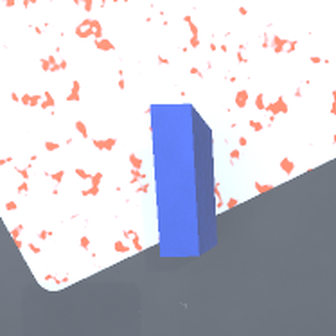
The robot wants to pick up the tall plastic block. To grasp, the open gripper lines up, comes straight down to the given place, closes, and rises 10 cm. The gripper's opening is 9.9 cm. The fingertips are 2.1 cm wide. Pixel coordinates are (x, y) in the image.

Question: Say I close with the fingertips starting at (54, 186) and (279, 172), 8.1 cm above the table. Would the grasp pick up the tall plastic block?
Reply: No
